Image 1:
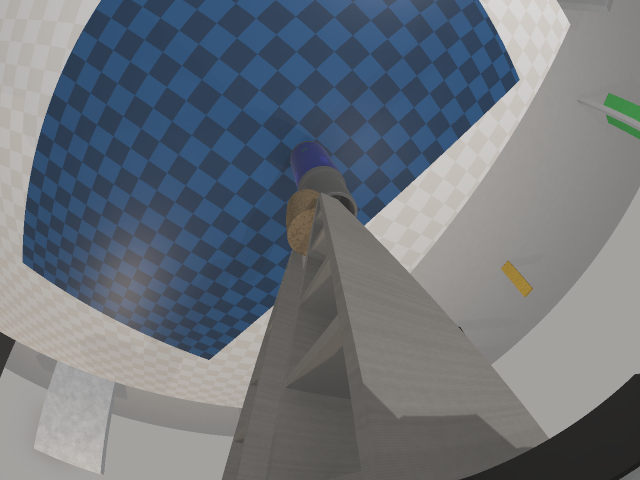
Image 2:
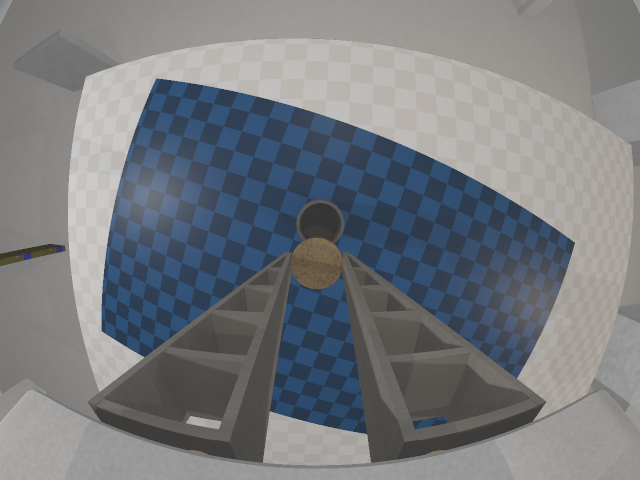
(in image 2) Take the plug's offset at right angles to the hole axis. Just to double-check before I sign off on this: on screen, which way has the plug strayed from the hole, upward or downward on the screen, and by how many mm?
Downward, 19.5 mm
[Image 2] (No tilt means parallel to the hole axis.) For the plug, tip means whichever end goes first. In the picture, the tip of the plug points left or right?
right
